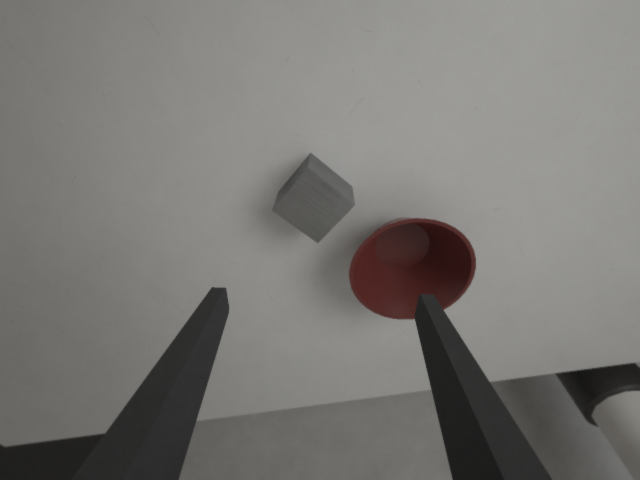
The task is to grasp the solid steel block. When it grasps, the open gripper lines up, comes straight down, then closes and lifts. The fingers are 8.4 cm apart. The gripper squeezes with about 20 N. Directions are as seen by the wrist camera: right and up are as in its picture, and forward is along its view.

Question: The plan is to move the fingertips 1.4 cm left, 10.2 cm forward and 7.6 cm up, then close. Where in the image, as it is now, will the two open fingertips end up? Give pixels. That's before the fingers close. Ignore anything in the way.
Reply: (246, 173) and (359, 177)

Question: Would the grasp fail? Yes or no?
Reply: Yes

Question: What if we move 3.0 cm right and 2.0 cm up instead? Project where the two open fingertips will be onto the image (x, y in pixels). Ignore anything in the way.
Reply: (294, 252) and (484, 258)

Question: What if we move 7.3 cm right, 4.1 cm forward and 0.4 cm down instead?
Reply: (375, 293) and (524, 298)

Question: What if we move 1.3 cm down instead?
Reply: (227, 326) and (416, 333)

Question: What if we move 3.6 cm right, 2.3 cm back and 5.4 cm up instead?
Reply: (305, 165) and (529, 171)

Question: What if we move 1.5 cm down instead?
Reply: (227, 332) and (416, 338)

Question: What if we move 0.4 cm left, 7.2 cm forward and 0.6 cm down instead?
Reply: (251, 288) and (380, 292)

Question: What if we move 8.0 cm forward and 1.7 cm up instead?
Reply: (259, 253) and (383, 257)

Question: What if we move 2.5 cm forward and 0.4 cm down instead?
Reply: (240, 297) and (403, 302)
